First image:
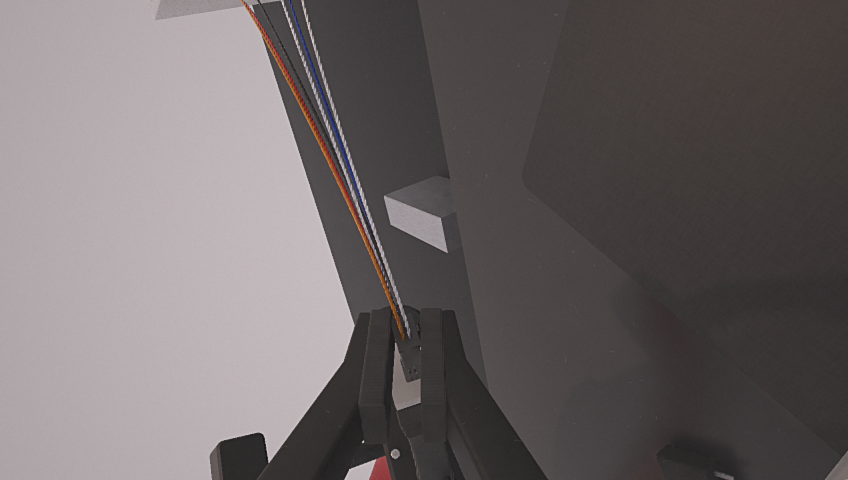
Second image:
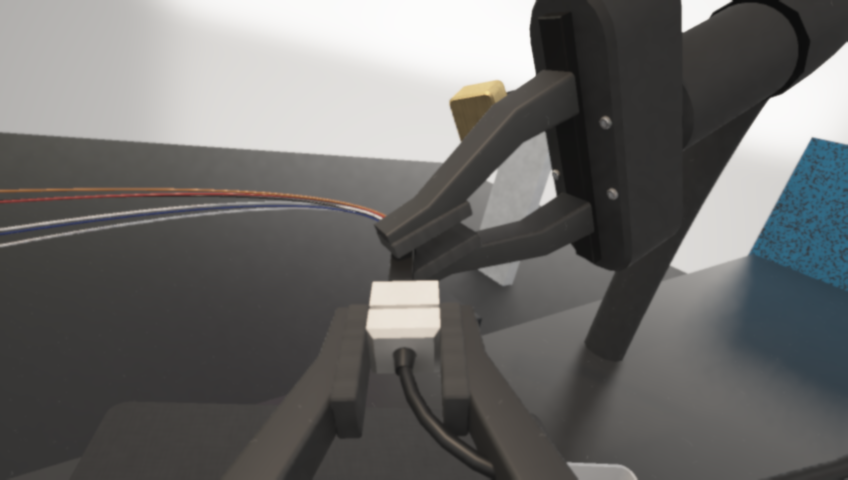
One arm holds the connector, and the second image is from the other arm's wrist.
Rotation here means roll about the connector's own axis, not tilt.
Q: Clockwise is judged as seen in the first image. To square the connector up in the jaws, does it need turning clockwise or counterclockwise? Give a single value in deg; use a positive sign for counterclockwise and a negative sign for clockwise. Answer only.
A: -16

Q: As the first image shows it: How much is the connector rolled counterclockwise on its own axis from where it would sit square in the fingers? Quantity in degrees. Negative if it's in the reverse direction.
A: +16

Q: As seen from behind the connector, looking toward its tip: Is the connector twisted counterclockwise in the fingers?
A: yes
